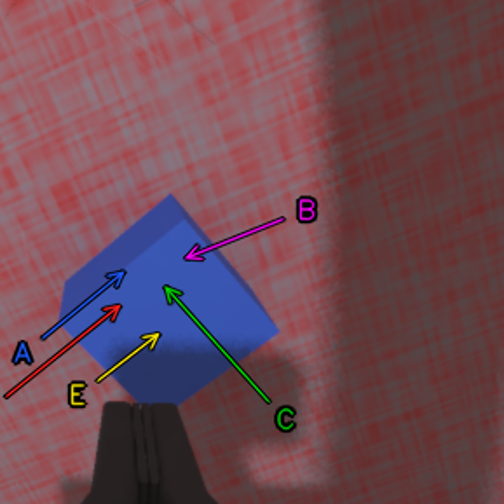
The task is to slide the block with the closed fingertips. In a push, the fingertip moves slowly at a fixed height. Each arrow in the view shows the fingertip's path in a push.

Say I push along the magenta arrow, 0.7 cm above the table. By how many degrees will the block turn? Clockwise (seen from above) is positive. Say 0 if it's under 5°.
-12
